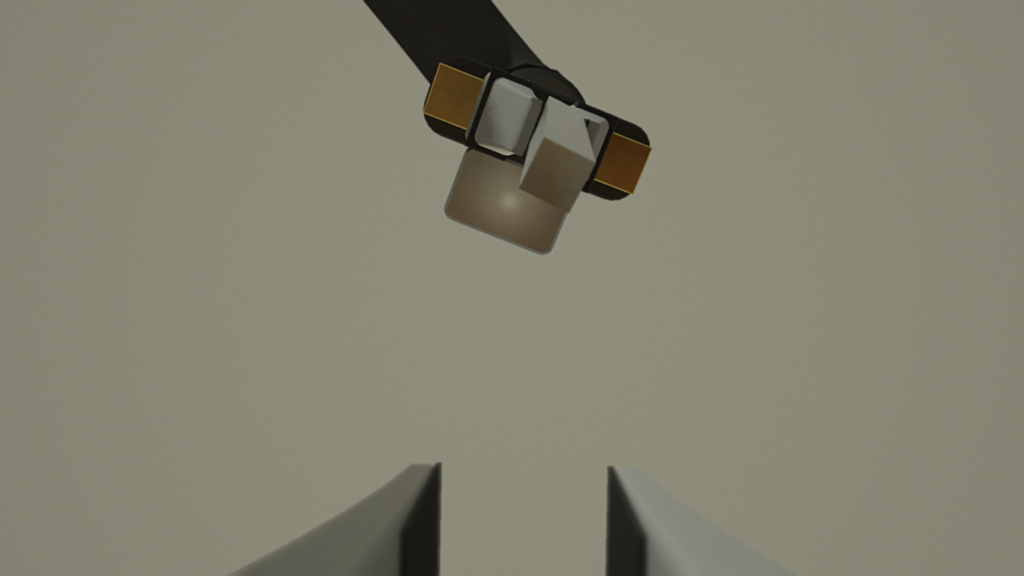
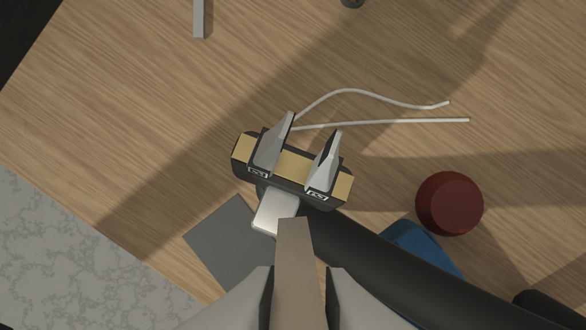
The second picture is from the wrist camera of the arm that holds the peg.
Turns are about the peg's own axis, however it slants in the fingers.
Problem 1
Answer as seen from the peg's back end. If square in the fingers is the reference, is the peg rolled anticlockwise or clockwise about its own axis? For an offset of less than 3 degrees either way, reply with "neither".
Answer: Anticlockwise
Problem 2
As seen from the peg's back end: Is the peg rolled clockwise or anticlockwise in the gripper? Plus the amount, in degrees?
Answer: Anticlockwise, 4.7 degrees
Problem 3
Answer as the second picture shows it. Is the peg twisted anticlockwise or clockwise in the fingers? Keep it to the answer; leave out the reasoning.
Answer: Anticlockwise
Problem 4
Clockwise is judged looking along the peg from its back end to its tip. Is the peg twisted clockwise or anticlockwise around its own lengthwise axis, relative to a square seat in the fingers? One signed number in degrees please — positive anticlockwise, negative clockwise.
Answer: 4.7
